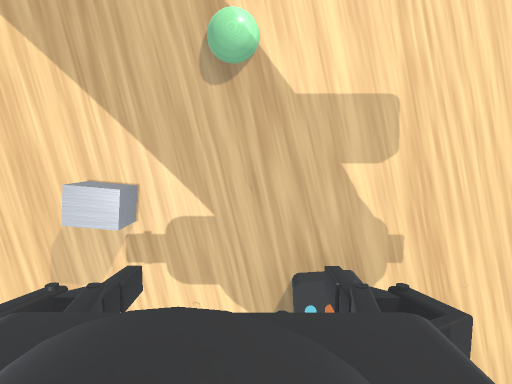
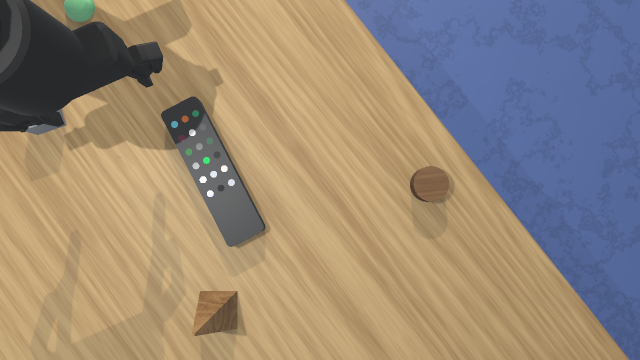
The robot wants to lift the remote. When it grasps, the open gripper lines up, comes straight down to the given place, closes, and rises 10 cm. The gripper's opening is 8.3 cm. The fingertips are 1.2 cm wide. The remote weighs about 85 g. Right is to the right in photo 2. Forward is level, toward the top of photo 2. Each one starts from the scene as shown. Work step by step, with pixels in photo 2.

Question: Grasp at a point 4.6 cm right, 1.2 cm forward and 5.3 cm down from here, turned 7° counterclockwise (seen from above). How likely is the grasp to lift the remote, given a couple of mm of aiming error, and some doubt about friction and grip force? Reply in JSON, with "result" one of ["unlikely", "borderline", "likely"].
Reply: Open fingertips: (137, 120) and (205, 80)
Their height above the table: 0.5 cm
Way in: clear.
Between the pads: nothing. They close 0.4 cm to the side of it.
Answer: {"result": "unlikely"}

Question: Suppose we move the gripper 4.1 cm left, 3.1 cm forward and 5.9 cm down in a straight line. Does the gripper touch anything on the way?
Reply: Path of the gripper's tip: (103, 100) to (91, 84)
Height above the table: 5.8 cm to -0.1 cm
After 4.8 cm, a finger hits the steel block at (46, 103).
Answer: Yes.

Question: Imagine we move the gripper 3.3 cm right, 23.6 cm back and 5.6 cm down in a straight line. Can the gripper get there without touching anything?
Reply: Path of the gripper's tip: (103, 100) to (154, 341)
Height above the table: 5.8 cm to 0.2 cm
After 21.7 cm, a finger hits the pyramid at (197, 305).
Answer: No

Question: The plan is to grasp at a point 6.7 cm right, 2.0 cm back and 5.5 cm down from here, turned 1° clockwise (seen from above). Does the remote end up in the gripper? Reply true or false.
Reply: Open fingertips: (154, 146) and (227, 115)
Their height above the table: 0.4 cm
Way in: clear.
The fingers overlap it by 1.3 cm from their tips.
Width at the pads: 4.1 cm
Once gripped, the pads press on it about 5° from head-on.
Weight: about 85 g
Center of mass: (213, 171), 4.9 cm horizontally from the middle of where it's gripped
The pads can hold that.
Answer: true

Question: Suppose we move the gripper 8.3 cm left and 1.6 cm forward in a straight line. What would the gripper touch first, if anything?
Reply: Path of the gripper's tip: (103, 100) to (15, 83)
Height above the table: 5.8 cm to 5.8 cm
Nothing is in the way.
Answer: Nothing

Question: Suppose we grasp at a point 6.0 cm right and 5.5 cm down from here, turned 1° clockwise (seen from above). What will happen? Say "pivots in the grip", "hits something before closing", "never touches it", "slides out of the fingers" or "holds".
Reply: Open fingertips: (148, 127) and (221, 96)
Their height above the table: 0.3 cm
Way in: clear.
The fingers overlap it by 1.3 cm from their tips.
Width at the pads: 4.1 cm
Once gripped, the pads press on it head-on.
Weight: about 85 g
Center of mass: (213, 171), 7.2 cm horizontally from the middle of where it's gripped
The pads can hold that.
Answer: holds
